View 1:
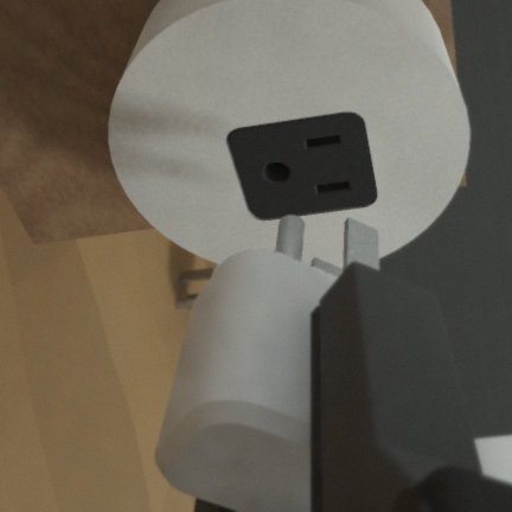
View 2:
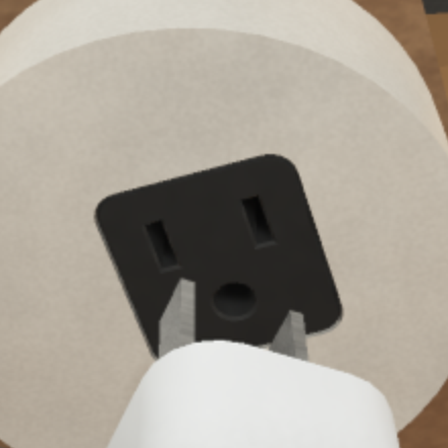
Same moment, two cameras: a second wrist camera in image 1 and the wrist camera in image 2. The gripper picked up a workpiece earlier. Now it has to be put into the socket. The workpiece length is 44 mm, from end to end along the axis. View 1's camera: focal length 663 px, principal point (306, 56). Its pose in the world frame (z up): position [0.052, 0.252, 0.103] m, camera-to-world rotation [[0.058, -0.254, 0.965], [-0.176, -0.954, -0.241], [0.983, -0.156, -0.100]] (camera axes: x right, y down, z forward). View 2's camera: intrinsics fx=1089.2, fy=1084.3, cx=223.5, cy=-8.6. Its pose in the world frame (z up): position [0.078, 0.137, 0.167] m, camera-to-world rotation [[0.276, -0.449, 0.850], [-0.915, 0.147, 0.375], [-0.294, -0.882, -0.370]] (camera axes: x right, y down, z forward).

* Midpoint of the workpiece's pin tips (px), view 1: (320, 234)
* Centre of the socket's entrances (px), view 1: (303, 169)
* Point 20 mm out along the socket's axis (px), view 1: (303, 241)
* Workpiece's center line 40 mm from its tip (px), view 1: (303, 458)
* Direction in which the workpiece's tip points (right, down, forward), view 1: [0.07, -0.54, 0.84]
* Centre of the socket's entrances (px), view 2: (221, 266)
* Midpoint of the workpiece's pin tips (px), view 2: (213, 347)
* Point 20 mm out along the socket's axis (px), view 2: (220, 377)
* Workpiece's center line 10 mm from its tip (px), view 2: (215, 419)
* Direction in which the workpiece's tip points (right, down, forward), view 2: [-0.03, -0.45, 0.89]
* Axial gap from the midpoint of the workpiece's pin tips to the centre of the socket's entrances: 18.7 mm
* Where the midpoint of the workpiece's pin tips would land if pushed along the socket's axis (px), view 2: (215, 246)
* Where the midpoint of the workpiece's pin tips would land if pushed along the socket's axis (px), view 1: (318, 167)

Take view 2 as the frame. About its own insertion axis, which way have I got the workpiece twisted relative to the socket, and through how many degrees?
Clockwise, through 39 degrees.

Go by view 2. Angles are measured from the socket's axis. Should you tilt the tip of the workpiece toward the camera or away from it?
away

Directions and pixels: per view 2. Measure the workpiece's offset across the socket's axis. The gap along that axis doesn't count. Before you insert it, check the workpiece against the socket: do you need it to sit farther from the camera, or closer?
Farther

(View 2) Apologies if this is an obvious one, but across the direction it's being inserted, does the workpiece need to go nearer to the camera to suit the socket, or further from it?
further
